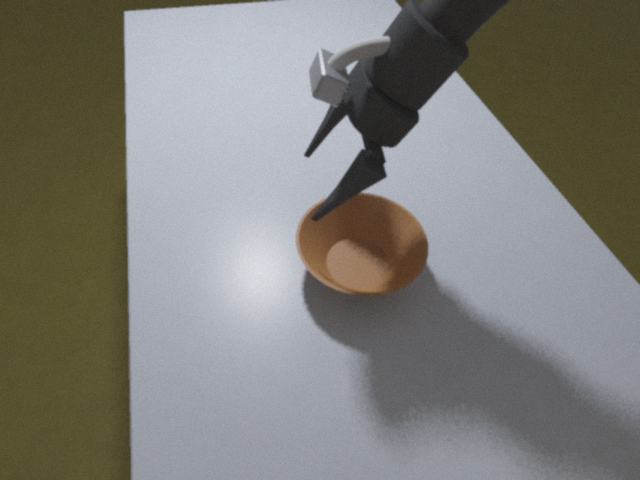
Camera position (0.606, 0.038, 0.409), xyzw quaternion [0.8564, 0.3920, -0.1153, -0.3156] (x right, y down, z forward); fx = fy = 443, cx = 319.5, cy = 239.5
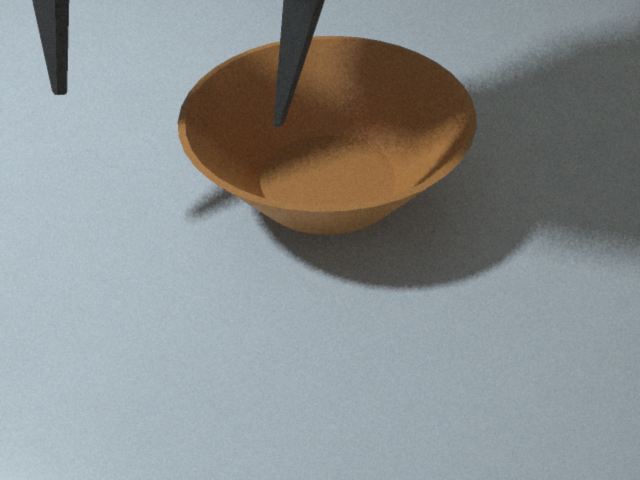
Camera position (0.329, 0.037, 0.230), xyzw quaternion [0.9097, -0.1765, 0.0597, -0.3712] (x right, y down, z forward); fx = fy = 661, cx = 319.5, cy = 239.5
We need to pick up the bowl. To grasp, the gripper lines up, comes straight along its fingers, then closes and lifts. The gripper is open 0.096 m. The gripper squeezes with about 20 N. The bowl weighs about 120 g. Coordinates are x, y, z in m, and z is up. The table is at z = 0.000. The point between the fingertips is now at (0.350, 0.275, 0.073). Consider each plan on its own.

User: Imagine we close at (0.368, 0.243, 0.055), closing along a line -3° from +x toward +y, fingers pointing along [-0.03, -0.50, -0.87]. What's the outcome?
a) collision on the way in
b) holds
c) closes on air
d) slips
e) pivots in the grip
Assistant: c

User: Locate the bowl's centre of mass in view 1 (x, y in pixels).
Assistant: (359, 254)

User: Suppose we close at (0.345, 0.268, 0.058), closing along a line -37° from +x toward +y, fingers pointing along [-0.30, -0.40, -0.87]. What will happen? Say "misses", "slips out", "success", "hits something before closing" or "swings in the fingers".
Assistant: misses

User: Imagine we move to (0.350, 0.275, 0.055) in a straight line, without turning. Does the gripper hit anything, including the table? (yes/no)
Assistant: no
